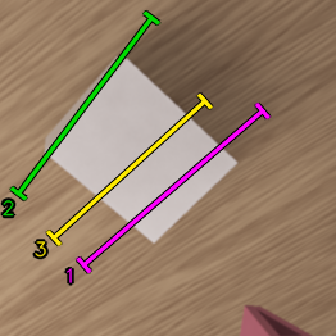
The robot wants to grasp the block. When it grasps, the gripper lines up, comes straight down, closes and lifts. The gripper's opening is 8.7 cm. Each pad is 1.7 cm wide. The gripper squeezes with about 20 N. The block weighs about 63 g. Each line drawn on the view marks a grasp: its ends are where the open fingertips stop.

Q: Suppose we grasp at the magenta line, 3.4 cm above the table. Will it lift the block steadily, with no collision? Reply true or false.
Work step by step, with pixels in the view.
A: Open fingertips: [83, 265] and [262, 110]
Way in: clear.
Between the pads: nothing. They close 0.8 cm short of it.
Answer: false
